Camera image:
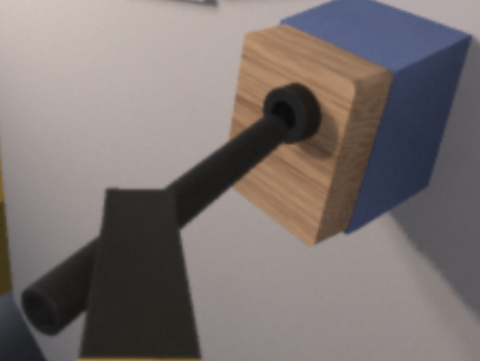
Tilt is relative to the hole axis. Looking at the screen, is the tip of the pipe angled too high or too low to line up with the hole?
Too high
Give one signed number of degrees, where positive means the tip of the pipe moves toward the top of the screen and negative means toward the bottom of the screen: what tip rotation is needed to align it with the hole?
-10
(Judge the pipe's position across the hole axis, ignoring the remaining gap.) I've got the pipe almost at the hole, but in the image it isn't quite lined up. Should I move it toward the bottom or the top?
top
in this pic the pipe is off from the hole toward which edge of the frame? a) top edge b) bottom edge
b
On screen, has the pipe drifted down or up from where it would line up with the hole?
Down
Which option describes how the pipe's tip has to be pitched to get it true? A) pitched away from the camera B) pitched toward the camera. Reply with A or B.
B
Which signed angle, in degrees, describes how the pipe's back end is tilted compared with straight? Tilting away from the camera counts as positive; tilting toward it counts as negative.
-19°
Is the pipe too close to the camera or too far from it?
Too close
